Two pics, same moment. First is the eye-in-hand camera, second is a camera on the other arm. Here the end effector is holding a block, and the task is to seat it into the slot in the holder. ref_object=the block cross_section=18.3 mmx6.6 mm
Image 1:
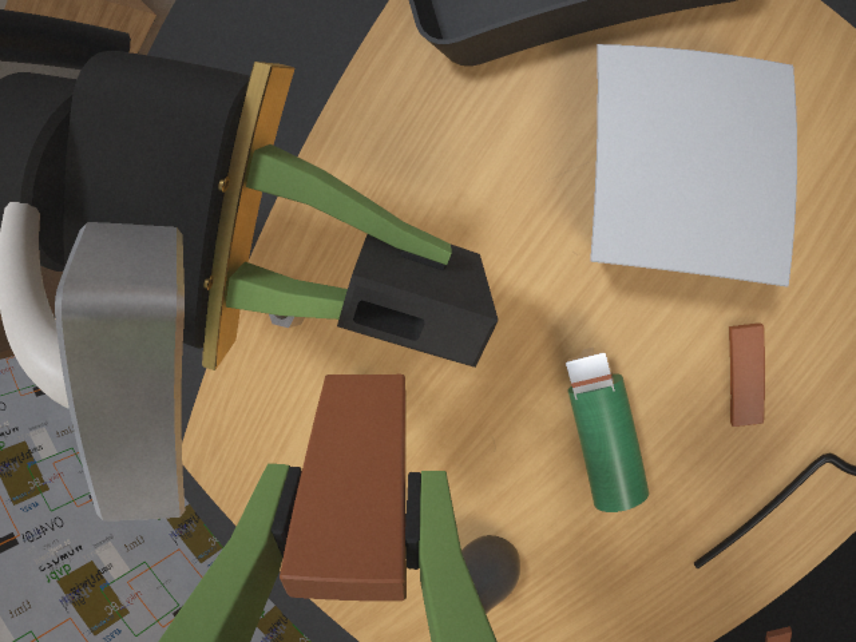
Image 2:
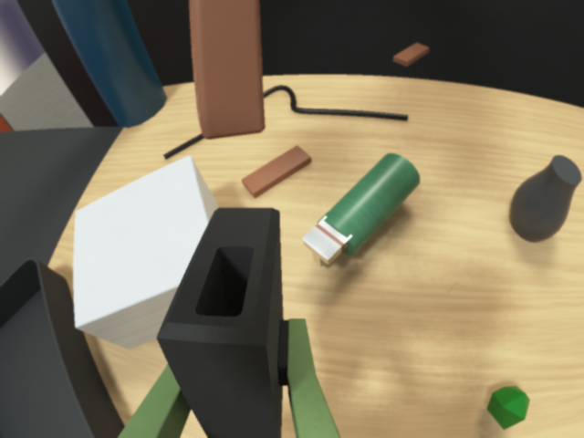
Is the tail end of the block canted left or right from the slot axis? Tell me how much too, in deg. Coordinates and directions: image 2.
1.4° left

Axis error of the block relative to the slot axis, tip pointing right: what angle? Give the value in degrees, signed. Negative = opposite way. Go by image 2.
1.4

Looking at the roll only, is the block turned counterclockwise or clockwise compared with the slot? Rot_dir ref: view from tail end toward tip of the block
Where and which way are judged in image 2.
Counterclockwise

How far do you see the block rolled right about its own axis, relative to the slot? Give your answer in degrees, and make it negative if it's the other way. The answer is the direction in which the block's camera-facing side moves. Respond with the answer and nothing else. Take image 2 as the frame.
19.0

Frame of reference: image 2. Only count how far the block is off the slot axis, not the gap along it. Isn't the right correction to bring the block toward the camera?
No

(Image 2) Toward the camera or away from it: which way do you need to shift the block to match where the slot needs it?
Away

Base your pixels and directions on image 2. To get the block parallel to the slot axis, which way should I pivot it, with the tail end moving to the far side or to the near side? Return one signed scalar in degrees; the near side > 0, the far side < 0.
1.9

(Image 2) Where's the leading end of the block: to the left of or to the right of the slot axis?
Right

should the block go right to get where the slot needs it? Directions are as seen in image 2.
no
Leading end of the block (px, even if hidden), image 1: (365, 385)
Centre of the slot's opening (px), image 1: (389, 321)
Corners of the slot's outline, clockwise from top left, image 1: (359, 299), (426, 319), (417, 341), (352, 322)
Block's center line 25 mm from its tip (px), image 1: (356, 463)
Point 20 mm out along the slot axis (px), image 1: (383, 362)
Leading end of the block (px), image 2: (225, 124)
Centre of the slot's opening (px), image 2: (227, 277)
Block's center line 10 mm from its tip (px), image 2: (219, 47)
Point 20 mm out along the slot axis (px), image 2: (213, 166)
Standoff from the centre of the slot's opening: 27 mm
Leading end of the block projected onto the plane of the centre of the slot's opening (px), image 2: (242, 287)
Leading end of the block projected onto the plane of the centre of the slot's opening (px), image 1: (376, 327)

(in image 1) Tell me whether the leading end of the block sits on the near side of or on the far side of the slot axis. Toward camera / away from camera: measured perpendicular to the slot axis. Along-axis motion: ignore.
Far side

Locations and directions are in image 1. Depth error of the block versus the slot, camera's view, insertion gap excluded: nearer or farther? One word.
farther
